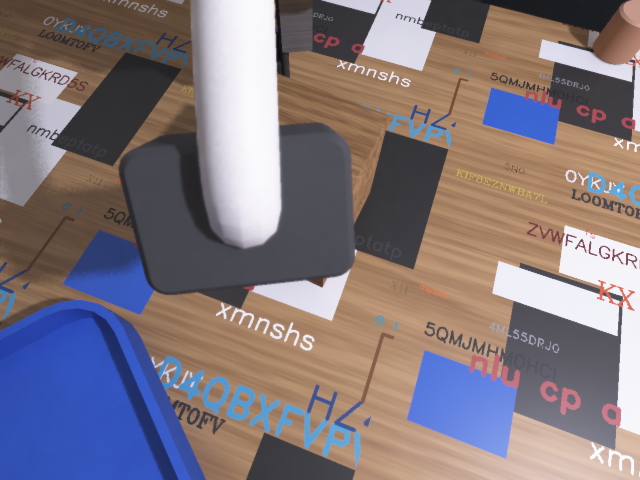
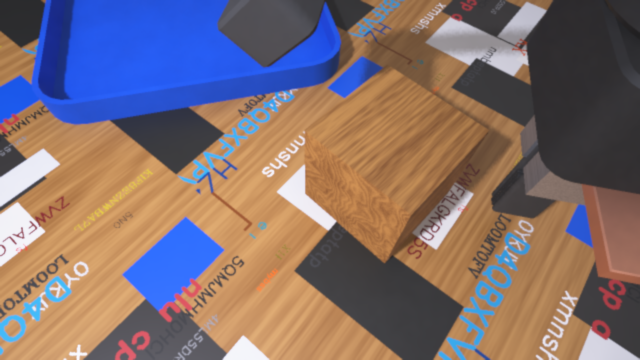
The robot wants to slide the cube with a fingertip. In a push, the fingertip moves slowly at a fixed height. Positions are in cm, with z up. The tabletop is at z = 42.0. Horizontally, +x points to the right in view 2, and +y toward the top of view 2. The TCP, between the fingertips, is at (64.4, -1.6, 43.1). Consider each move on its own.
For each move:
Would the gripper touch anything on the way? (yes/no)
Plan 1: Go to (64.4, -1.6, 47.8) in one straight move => no
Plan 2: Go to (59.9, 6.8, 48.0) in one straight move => no
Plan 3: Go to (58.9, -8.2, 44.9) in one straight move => no
